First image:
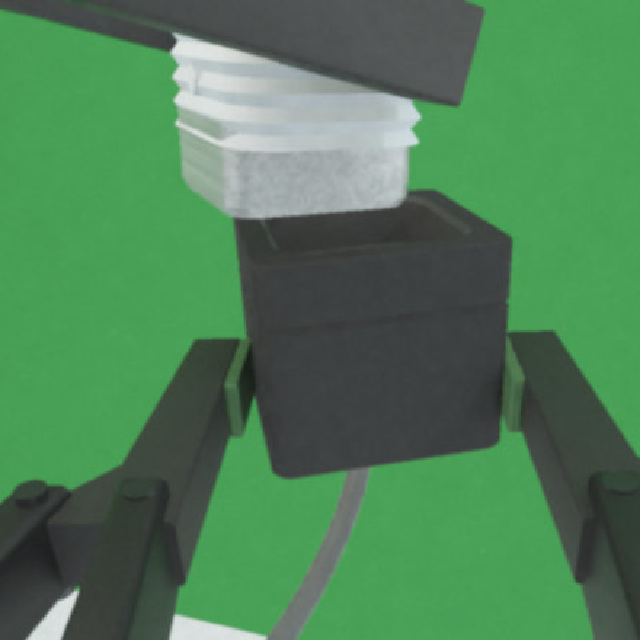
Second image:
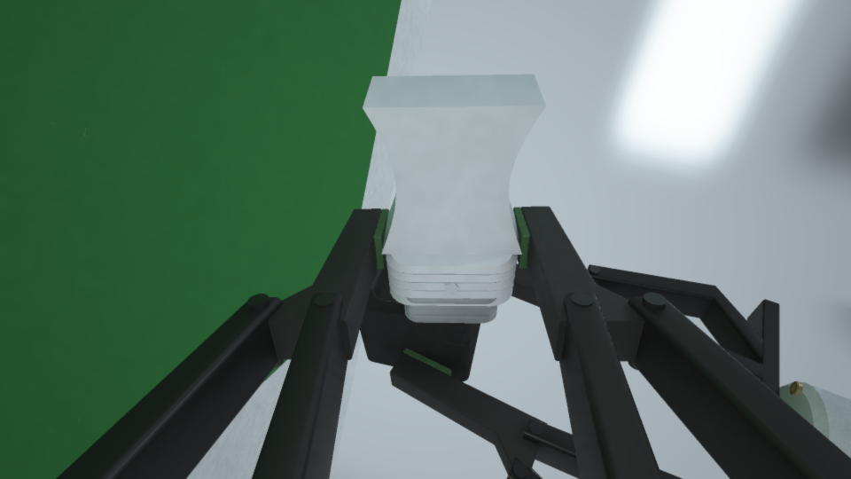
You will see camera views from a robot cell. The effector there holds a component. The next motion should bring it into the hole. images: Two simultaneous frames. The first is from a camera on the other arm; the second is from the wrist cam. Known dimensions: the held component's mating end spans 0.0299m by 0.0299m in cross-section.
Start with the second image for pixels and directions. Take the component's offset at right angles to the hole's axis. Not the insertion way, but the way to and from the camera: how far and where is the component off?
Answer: 18 mm too close to the camera

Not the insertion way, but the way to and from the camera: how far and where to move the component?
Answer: 18 mm farther from the camera

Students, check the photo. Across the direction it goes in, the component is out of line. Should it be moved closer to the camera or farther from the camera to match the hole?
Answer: Farther

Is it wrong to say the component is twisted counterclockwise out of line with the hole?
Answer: No

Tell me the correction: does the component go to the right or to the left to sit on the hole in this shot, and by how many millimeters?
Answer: To the left, 9 millimeters

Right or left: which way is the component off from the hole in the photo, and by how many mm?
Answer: Right, 9 mm

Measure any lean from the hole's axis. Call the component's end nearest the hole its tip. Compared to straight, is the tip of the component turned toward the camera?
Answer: Yes

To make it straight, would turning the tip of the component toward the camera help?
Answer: No

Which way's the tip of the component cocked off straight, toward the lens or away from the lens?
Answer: Toward
